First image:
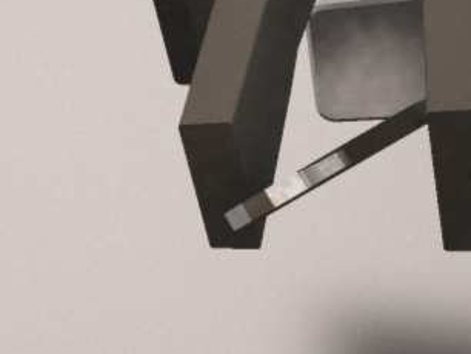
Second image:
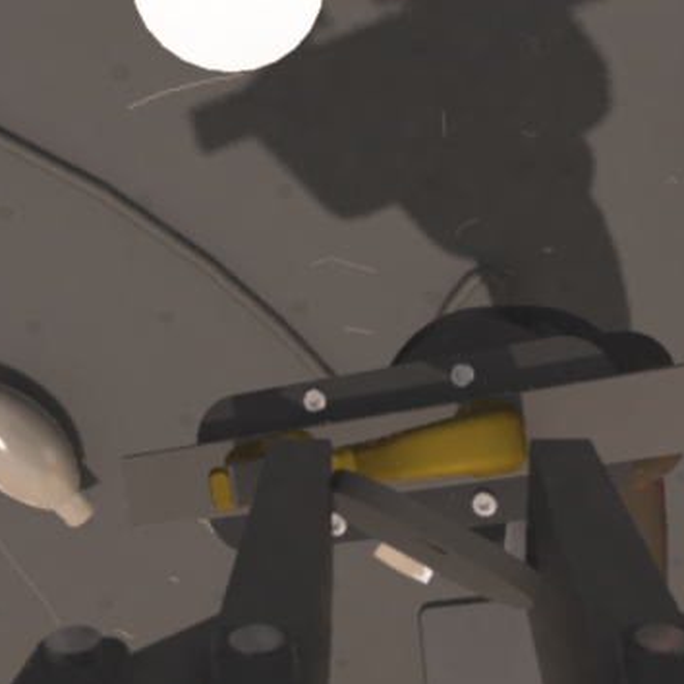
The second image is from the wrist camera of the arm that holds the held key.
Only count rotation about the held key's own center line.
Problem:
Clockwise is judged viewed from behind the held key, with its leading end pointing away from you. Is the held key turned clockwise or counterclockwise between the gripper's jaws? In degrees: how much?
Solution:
Clockwise, 29°

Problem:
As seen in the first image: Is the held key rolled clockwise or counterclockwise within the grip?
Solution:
Counterclockwise
